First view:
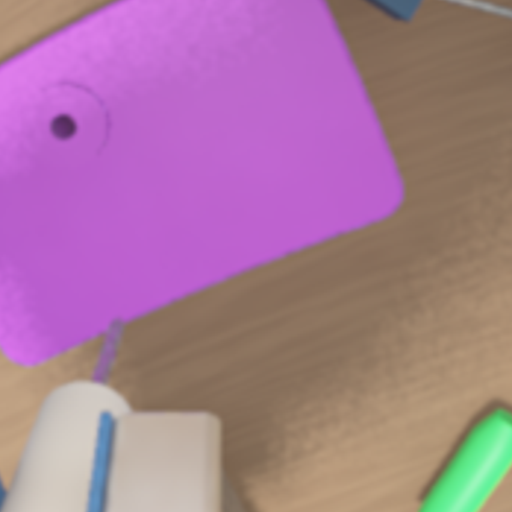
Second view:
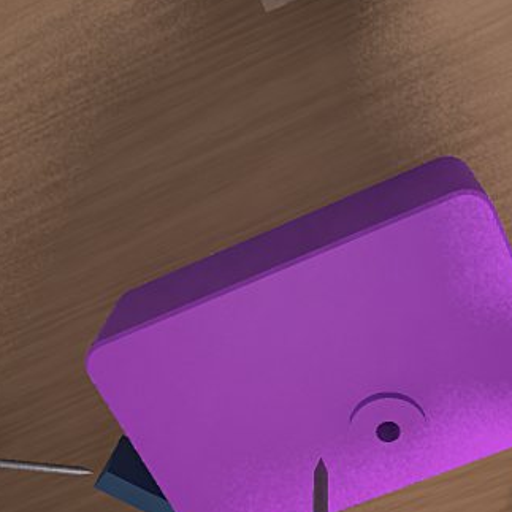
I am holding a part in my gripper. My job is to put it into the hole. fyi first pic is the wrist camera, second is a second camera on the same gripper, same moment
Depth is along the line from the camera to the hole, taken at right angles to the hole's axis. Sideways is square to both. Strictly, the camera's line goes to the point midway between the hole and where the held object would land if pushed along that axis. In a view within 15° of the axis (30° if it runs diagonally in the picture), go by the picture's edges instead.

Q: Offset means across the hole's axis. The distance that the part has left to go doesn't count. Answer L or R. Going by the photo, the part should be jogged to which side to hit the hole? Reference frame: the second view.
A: R
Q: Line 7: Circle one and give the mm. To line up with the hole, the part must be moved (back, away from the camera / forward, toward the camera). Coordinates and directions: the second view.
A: Back, away from the camera, 22.1 mm
